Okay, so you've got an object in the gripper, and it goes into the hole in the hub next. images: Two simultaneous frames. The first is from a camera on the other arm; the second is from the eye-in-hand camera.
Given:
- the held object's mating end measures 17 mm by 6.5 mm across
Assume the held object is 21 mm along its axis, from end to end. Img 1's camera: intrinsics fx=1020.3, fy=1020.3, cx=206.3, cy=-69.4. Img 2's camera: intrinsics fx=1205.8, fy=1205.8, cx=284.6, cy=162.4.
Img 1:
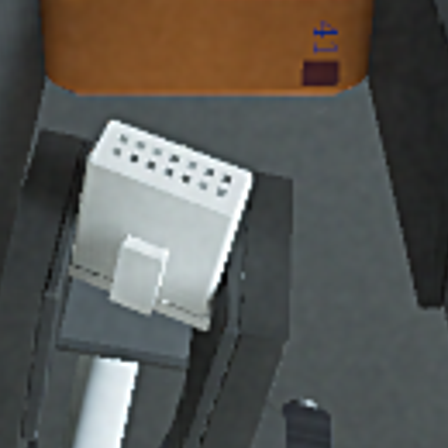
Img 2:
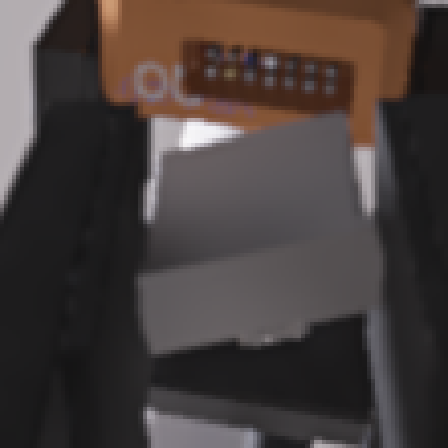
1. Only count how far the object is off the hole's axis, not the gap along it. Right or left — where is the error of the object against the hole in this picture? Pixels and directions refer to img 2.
Right

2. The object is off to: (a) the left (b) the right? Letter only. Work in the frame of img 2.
b

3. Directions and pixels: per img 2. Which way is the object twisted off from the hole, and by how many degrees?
Counterclockwise, 17.5°

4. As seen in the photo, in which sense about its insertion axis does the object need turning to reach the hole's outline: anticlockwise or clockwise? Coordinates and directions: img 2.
clockwise

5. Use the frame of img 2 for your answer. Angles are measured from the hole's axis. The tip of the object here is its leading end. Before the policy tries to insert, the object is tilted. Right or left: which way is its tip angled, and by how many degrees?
Left, 8.6 degrees

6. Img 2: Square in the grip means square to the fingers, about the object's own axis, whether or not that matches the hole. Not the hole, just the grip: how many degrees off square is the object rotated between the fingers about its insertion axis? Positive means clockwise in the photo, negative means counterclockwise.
-12.7°

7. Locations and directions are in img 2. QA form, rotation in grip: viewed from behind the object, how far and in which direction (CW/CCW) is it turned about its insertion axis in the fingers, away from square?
12.7° CCW

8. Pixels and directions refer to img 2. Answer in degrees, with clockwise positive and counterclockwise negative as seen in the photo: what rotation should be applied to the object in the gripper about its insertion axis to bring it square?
+12.7°

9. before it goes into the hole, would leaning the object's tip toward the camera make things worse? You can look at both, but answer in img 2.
no
